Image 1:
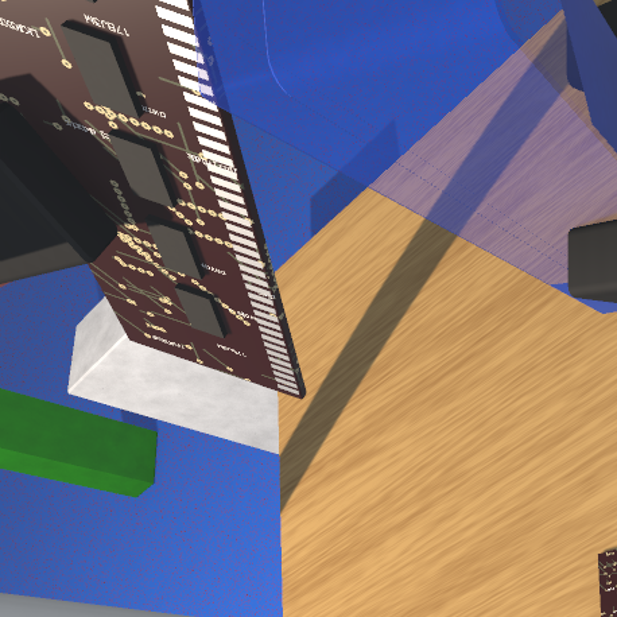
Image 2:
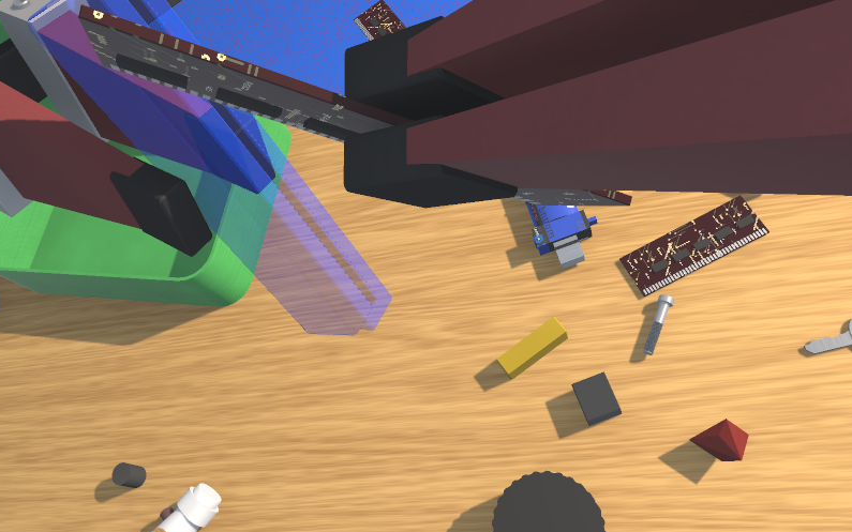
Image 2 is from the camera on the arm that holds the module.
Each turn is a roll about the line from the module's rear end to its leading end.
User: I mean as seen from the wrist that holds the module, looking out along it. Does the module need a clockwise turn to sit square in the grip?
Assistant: no
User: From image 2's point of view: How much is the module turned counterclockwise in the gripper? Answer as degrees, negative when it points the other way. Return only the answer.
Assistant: -12
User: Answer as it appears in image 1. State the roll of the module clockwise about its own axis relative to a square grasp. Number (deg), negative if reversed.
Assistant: -12
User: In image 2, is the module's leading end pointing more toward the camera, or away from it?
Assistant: away
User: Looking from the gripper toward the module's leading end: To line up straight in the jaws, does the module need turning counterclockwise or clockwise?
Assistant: counterclockwise
